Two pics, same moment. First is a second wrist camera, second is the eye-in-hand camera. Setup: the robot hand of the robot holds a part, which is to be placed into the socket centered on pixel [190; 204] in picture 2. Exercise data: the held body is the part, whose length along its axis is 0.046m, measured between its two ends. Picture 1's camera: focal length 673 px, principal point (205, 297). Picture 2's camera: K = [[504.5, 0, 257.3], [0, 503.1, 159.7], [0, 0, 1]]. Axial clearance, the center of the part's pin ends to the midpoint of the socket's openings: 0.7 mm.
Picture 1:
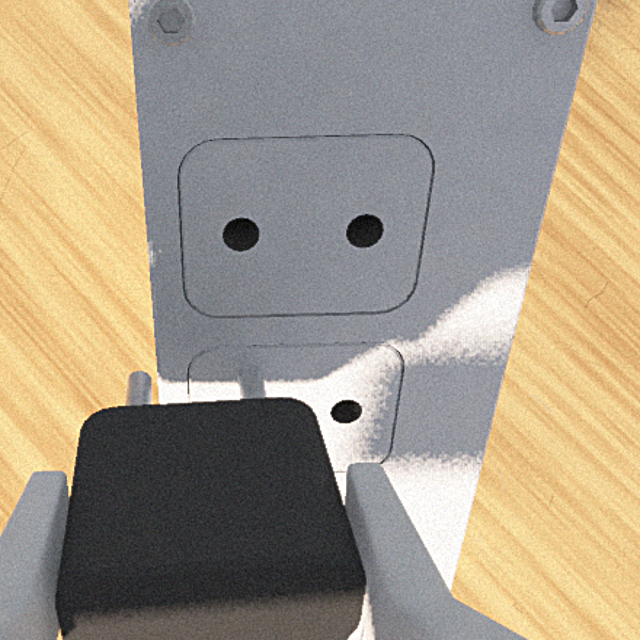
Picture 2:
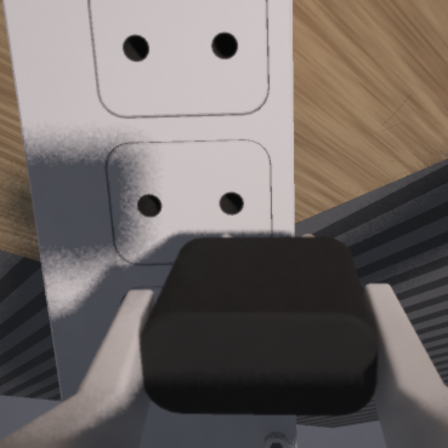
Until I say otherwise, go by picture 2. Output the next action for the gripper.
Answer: Tilt the part's tail end 2.9° right, pivoting on its tip. Move the part 0.0189 m left and 0.0063 m toward the camera. Then push it straight in.
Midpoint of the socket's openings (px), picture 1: (293, 413)
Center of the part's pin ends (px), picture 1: (194, 376)
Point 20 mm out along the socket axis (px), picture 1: (309, 497)
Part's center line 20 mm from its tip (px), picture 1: (201, 458)
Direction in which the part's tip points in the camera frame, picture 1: [-0.06, -0.50, 0.86]
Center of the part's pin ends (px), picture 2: (267, 241)
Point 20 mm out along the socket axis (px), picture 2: (177, 239)
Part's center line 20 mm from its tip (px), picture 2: (263, 283)
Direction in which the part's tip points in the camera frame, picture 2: [0.05, -0.25, 0.97]
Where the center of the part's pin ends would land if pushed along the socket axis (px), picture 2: (267, 240)
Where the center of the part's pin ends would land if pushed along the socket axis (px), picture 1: (194, 373)
